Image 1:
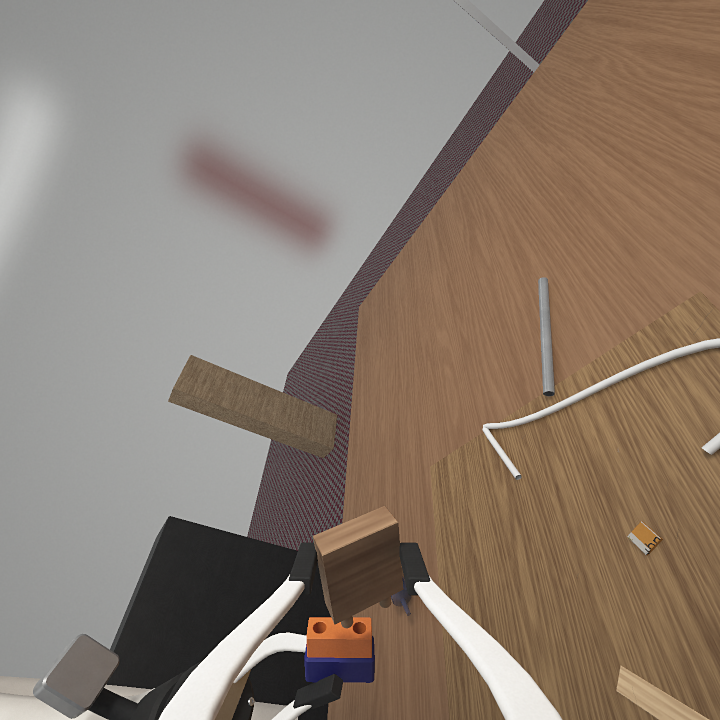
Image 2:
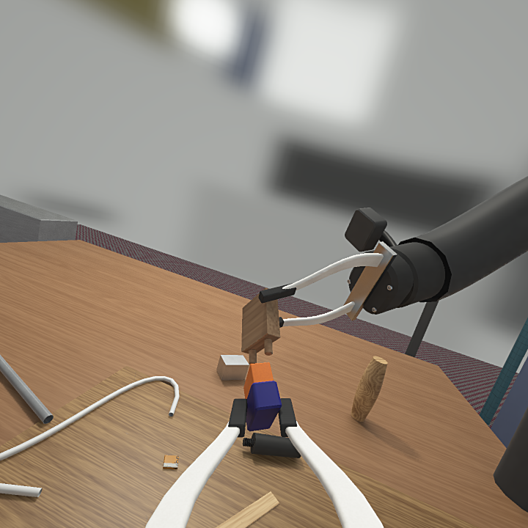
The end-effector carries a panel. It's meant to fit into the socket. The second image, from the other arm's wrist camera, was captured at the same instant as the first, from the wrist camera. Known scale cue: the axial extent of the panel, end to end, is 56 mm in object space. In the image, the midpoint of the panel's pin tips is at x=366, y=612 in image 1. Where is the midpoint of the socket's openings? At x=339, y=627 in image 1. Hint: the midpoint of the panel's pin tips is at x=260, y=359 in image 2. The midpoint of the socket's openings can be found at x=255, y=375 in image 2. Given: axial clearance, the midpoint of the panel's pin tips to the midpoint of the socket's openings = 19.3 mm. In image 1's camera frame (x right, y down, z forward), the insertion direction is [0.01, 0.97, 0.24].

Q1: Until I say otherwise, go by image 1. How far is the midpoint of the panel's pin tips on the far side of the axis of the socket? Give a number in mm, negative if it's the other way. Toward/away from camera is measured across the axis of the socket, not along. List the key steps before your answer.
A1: Image 1: leading end at x=366, y=612, socket at x=339, y=627
Image 2: leading end at x=260, y=359, socket at x=255, y=375
Let g be the gap along the axis, d the offset away from image 1's camera, and s the offset to the right in image 1
s ≈ 14.1 mm
In image 1 it looks 5.5 mm out along the axis: 0.67 g + 0.74 d - 0.03 s = 5.5
In image 2 it looks 5.7 mm across the axis (right is positive): -0.97 d - 0.25 s = 5.7
Solving: g = 19.3 mm, d = -9.5 mm
Final answer: -9.5

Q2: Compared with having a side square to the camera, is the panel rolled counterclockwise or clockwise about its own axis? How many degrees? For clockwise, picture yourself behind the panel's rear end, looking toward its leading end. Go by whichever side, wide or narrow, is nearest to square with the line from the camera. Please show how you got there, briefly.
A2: Across its leading end, its midline runs from x=341, y=625 to x=390, y=600
Square to the camera, that would run from x=339, y=617 to x=393, y=608
So it's rolled about 19° counterclockwise
Final answer: 19 degrees counterclockwise

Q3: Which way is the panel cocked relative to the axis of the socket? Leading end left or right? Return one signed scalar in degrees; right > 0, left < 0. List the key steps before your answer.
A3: Leading end at x=366, y=612
50 mm back along its center line: x=357, y=538
If it were straight, that would be at x=366, y=526
The difference has a component of 10.4 px left
At about 2.16 px/mm, that's 10.4 / 2.16 = 4.8 mm
Its rear end leans asin(4.8 / 50) = 6° that way, so its leading end points right
Final answer: 6

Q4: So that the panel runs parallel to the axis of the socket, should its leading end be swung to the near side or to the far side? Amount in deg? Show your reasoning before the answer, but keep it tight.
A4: Leading end at x=366, y=612
50 mm back along its center line: x=357, y=538
If it were straight, that would be at x=366, y=526
The difference has a component of 10.4 px to the near side
At about 1.41 px/mm, that's 10.4 / 1.41 = 7.4 mm
Its rear end leans asin(7.4 / 50) = 9° that way, so its leading end points to the far side
Final answer: 9 degrees to the near side

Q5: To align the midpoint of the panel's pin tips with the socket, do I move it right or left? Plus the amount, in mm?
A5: 14.1 mm left

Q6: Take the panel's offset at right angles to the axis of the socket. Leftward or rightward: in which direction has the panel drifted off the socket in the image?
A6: Rightward

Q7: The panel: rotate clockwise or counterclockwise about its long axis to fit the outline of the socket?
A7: clockwise

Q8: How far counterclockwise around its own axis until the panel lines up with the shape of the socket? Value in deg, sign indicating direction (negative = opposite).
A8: -25

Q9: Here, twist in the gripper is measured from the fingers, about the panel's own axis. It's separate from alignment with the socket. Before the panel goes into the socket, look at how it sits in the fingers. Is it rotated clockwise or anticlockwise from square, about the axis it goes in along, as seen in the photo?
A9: It's rotated anticlockwise from square.

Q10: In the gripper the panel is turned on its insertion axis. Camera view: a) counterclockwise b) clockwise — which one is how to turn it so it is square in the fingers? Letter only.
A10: b
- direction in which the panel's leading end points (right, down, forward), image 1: [0.10, 0.92, 0.38]
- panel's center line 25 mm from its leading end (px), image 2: x=259, y=330
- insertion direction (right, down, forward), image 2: [0.18, 0.69, -0.70]
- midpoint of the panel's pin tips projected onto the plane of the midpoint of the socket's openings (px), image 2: x=265, y=383
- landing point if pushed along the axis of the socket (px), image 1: x=366, y=643
